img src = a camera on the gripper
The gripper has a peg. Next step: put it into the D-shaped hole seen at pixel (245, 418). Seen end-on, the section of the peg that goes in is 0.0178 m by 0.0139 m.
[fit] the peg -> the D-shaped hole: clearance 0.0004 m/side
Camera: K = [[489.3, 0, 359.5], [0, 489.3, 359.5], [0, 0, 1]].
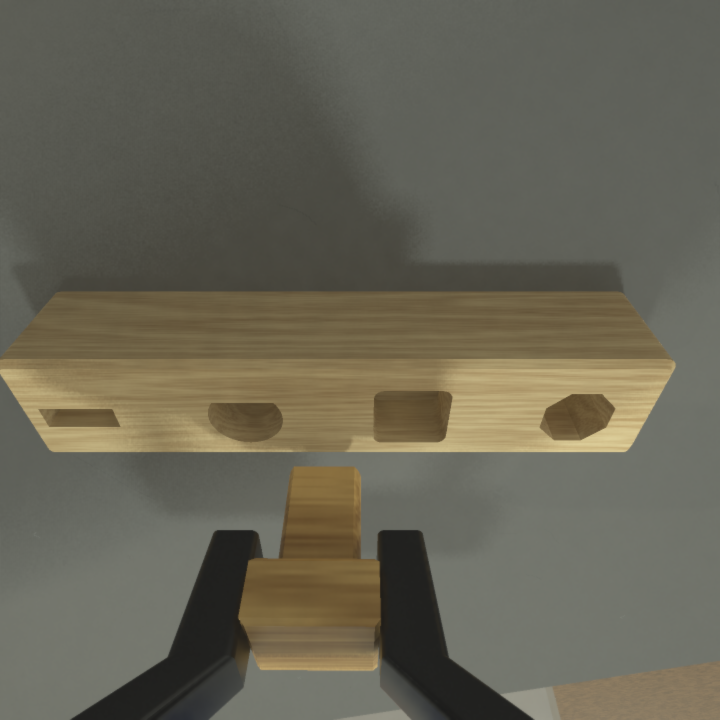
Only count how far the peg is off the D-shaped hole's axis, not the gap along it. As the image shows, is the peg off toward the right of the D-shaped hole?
Yes
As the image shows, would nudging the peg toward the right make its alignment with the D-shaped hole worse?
Yes
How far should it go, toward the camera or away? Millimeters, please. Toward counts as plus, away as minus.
+7 mm
